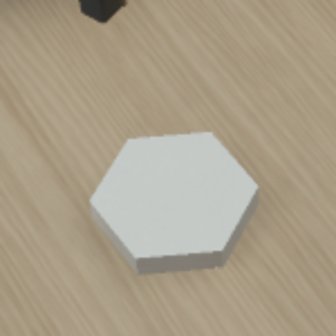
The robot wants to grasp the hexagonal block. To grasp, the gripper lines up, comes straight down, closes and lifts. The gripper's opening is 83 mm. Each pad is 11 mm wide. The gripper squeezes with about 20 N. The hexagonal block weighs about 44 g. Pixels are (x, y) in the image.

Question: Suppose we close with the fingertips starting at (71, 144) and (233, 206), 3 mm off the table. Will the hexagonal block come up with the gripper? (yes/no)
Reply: no
